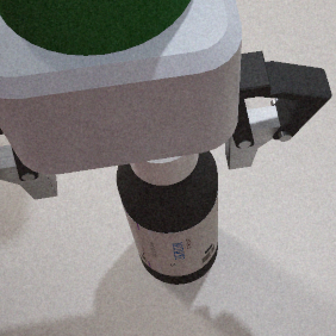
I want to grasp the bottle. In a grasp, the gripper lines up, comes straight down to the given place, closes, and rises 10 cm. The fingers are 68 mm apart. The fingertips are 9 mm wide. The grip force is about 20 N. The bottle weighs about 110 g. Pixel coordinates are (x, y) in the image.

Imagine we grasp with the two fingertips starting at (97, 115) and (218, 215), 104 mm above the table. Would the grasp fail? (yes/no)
no
